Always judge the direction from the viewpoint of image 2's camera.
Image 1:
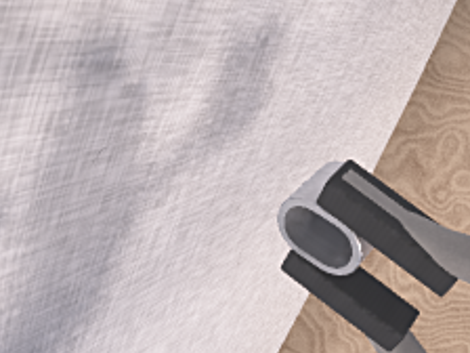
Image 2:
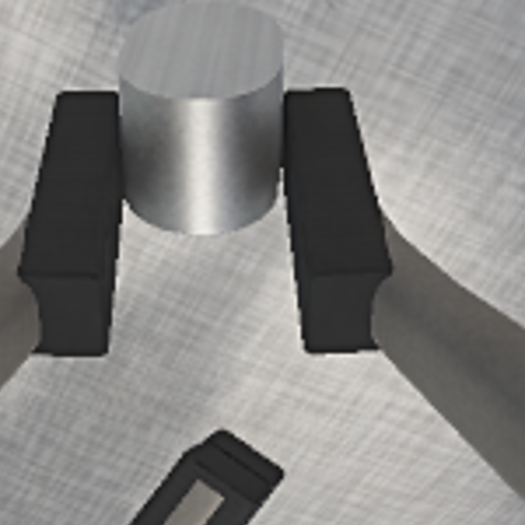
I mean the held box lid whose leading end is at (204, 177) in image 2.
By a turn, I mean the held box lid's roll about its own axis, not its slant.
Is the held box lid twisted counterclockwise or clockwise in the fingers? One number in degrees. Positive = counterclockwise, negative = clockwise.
-7
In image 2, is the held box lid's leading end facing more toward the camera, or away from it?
Away
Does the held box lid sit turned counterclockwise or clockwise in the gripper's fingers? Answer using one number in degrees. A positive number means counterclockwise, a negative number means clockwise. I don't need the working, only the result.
-7
